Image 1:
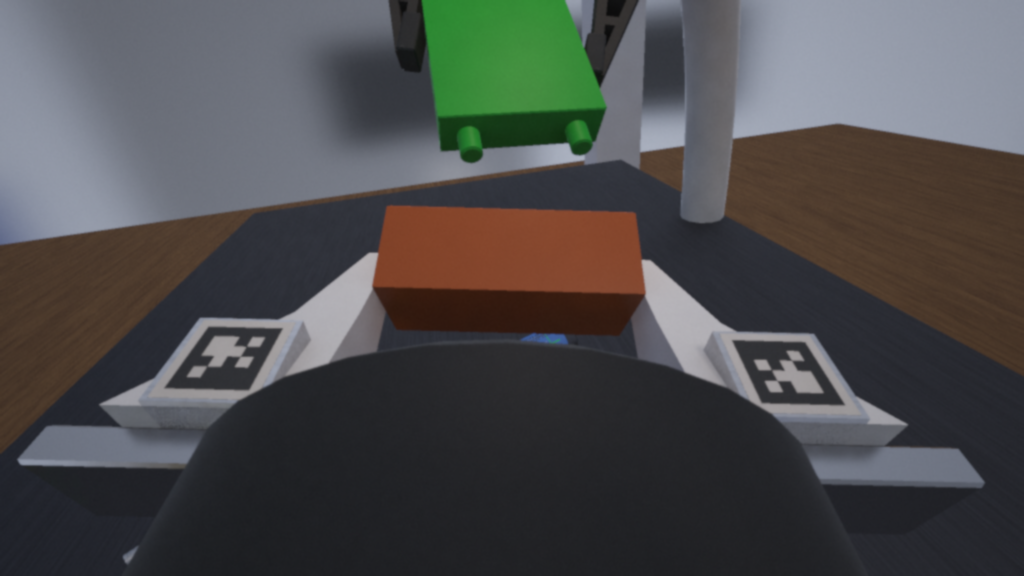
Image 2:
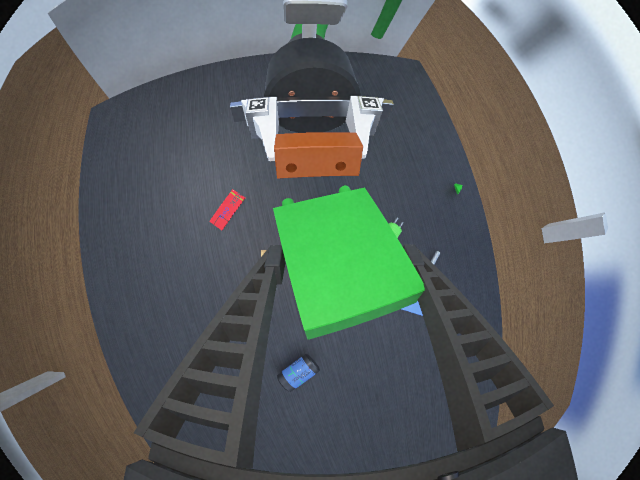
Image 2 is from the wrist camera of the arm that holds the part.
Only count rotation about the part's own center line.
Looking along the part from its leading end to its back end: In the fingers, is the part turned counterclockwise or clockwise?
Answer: Clockwise

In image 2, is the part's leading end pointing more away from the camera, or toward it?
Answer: Away
